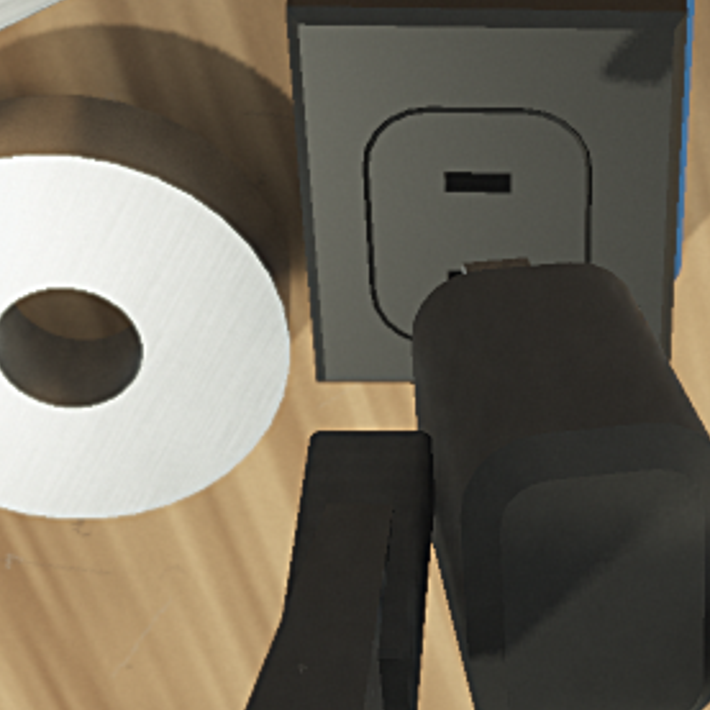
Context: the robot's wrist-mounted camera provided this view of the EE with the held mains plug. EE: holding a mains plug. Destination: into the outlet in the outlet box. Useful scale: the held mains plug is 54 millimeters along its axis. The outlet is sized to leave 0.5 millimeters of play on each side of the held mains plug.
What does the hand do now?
Tilt the mains plug's rear end 10 degrees left and 12 degrees away from the camera, pivoting on its tip. Move the mains plug 2.6 mm left and 7.9 mm away from the camera. Then slide it straight in.
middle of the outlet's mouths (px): (478, 232)
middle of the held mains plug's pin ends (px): (497, 326)
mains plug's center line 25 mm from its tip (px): (540, 438)
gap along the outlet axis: 29.8 mm
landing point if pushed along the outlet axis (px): (507, 172)
